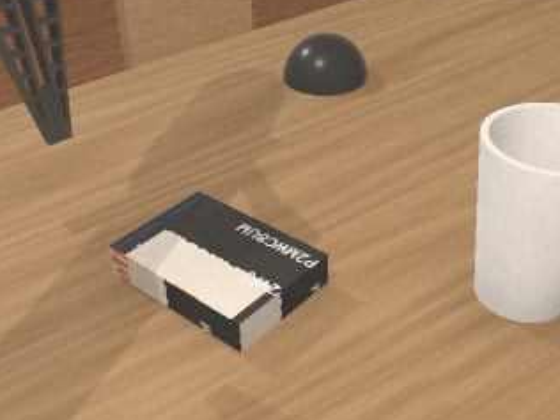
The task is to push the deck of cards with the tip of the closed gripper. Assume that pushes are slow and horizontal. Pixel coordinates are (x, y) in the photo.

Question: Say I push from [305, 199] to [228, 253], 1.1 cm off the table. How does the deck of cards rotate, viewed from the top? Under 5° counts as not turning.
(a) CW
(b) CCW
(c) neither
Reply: c
